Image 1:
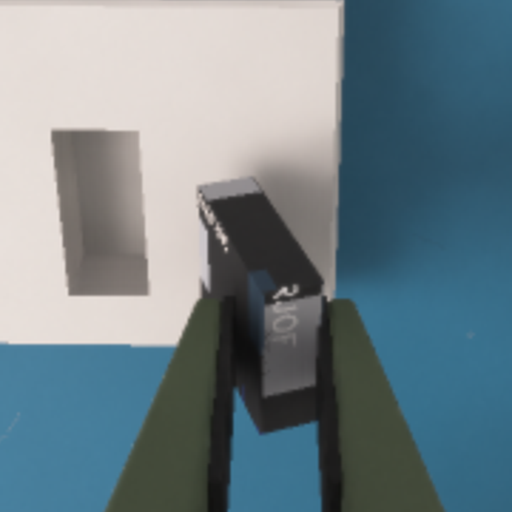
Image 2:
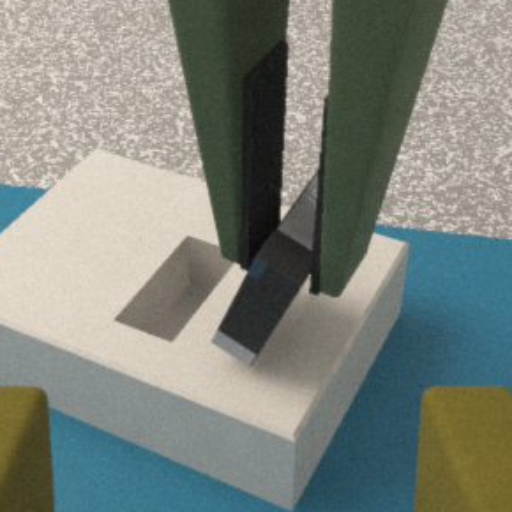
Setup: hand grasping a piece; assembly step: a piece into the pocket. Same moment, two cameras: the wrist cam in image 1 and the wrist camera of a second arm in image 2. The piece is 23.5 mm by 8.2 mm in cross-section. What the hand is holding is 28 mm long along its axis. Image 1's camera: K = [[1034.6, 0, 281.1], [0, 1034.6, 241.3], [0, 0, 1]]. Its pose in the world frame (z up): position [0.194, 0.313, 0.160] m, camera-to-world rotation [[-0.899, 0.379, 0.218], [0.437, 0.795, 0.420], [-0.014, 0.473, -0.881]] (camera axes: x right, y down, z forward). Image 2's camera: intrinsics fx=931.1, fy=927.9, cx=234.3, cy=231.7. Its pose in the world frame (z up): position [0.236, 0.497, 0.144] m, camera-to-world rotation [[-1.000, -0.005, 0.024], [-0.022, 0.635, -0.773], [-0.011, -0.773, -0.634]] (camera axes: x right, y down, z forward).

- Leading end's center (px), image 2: (260,310)
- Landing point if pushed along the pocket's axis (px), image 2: (260,326)
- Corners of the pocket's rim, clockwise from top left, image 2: (187,235), (242,253), (172,342), (113,320)
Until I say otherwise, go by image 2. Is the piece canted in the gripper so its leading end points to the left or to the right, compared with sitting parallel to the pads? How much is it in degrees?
20 degrees left
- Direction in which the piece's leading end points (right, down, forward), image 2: [-0.27, 0.57, 0.78]
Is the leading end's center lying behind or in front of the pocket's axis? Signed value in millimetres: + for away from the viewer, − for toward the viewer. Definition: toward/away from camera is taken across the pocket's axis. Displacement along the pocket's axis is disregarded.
-11.9
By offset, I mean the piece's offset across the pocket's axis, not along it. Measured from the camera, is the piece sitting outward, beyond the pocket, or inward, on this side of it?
Inward
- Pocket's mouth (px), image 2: (180,285)
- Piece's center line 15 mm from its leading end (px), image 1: (258,305)
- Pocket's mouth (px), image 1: (102,216)
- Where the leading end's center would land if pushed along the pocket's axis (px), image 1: (227,235)
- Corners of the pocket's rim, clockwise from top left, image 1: (50,129), (138,130), (149,296), (68,295)
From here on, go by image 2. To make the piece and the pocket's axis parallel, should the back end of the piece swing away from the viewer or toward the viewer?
Away
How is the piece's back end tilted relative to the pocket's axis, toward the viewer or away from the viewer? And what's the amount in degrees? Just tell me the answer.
15 degrees toward
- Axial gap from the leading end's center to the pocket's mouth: 4.1 mm
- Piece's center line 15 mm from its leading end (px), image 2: (285,266)
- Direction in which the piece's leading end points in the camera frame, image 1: [-0.34, -0.52, 0.78]
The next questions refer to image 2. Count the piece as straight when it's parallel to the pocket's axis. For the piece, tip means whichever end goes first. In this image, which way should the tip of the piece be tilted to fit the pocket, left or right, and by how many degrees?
Right, 16 degrees
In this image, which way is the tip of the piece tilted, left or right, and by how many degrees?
Left, 16 degrees
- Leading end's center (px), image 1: (225,248)
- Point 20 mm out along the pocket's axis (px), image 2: (174,204)
